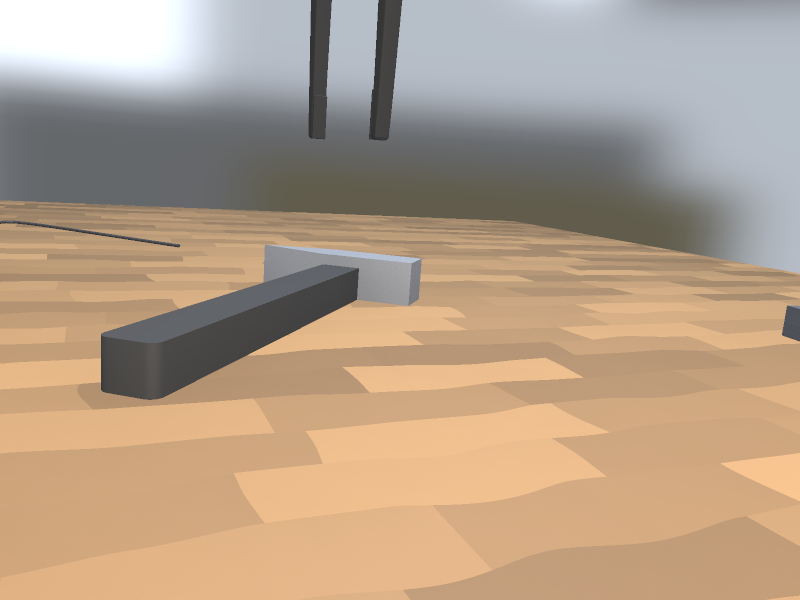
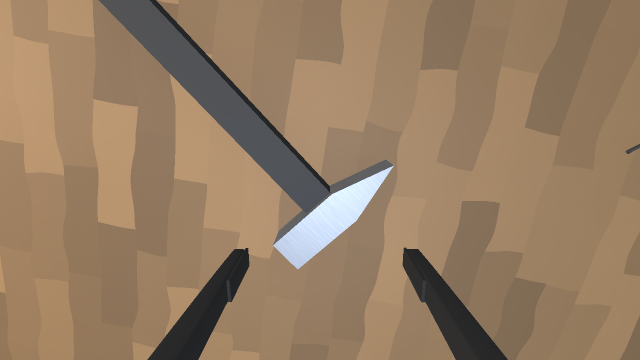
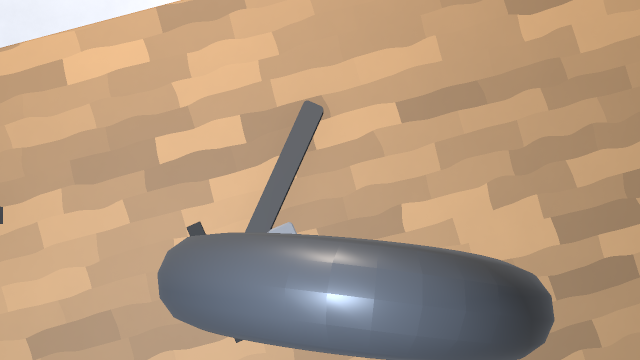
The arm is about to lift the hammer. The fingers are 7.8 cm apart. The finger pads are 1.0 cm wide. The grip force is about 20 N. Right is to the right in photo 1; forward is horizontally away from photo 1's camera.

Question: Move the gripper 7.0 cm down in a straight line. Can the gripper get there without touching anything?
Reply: Yes.
